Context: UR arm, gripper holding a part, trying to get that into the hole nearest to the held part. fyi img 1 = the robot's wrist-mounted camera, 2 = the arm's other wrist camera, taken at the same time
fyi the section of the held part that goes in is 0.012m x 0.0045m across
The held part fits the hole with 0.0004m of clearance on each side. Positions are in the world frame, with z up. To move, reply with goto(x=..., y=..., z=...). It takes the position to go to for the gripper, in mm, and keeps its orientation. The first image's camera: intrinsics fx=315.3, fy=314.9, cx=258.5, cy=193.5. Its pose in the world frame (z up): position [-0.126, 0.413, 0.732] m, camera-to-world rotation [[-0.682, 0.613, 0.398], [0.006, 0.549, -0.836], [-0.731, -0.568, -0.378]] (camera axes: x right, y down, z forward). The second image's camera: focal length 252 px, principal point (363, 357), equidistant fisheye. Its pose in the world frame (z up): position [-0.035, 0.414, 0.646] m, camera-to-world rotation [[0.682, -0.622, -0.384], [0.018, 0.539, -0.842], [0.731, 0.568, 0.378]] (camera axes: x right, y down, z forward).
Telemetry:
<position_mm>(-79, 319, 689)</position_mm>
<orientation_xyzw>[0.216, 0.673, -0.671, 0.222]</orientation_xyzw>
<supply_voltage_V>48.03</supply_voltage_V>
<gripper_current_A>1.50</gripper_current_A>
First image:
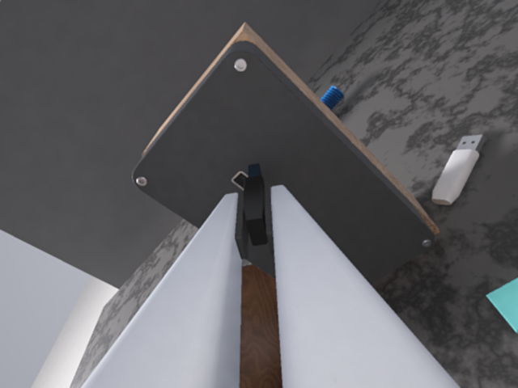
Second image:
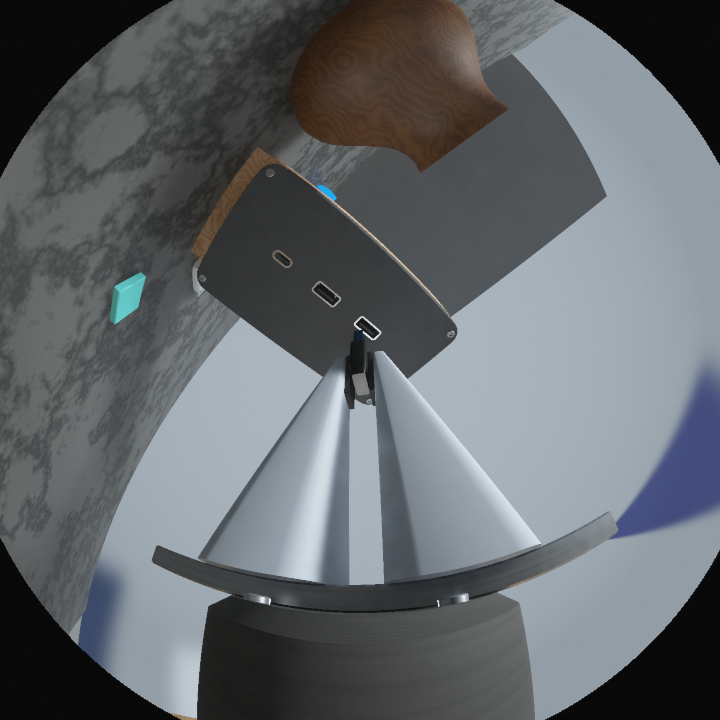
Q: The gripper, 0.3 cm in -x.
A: goto(x=-82, y=319, z=689)

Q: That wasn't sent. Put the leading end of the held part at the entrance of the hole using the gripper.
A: goto(x=-72, y=317, z=688)
